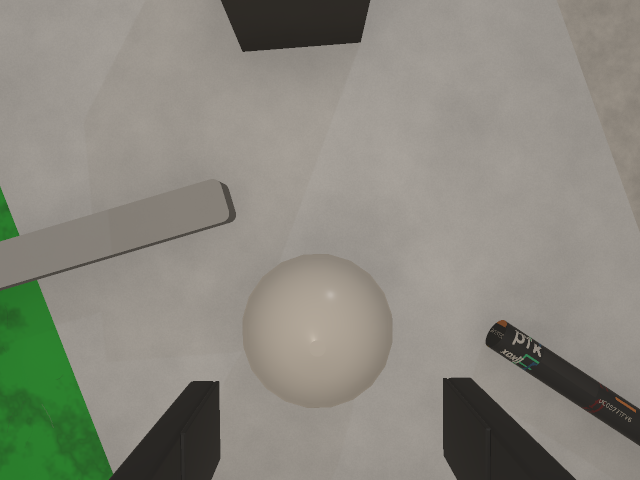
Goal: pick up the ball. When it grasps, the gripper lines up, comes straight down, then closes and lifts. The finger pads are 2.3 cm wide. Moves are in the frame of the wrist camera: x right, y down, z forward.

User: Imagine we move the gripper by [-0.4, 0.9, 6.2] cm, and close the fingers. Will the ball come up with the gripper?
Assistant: Yes.

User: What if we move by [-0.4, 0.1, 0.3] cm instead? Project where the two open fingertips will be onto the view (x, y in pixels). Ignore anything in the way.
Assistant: [210, 418] and [427, 415]

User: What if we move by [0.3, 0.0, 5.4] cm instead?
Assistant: [257, 366] and [414, 364]
